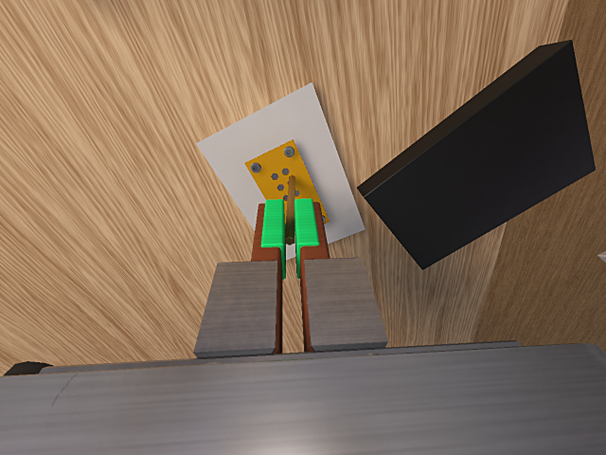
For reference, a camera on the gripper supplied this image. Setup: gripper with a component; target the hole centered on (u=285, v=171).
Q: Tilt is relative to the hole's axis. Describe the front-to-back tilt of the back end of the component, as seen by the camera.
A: Leaning away from the camera

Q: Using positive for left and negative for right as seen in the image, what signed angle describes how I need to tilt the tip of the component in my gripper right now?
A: 2°

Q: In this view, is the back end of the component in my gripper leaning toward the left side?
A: Yes

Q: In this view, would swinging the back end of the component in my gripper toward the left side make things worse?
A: Yes

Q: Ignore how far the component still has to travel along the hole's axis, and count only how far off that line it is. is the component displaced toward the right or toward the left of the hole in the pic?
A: toward the right

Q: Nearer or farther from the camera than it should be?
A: farther
